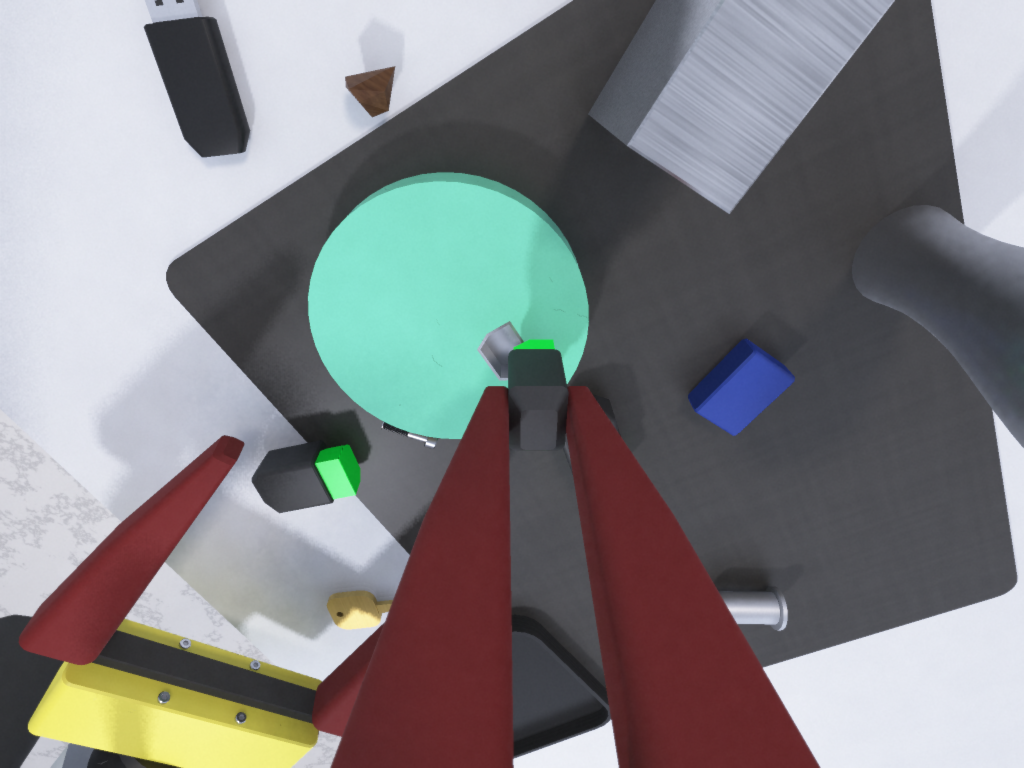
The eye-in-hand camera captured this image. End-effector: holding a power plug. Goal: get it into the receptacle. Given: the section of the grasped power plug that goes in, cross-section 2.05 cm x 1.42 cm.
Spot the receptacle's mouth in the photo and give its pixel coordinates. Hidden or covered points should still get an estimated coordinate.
[506, 355]
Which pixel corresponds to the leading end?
[532, 364]
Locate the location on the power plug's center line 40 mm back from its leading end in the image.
[538, 426]
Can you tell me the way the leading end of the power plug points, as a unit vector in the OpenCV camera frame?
[0.00, -0.50, 0.87]
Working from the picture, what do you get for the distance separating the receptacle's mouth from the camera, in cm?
21.5 cm
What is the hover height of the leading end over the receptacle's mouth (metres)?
0.0062 m
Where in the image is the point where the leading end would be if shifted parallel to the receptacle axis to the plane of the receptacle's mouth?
[531, 356]
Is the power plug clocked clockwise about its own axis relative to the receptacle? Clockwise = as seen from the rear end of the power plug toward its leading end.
Yes
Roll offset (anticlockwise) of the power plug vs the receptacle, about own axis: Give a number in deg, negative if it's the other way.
-31.9
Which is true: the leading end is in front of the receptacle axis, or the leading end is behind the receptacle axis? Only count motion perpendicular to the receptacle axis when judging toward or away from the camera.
Behind
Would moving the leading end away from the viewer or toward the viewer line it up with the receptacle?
Toward
